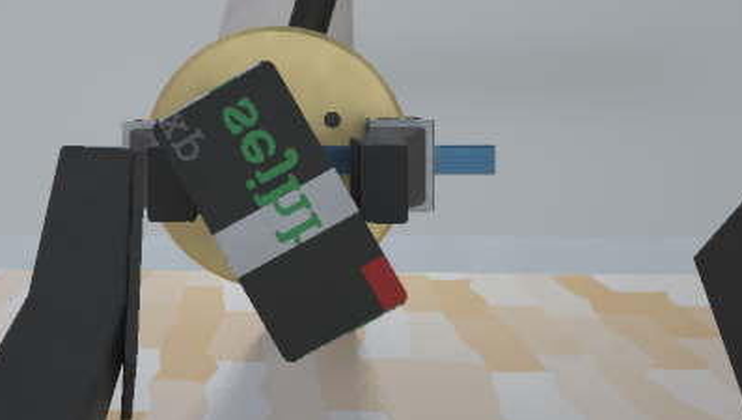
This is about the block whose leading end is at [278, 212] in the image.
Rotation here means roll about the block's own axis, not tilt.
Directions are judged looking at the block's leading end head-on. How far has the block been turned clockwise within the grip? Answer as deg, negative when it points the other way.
-30
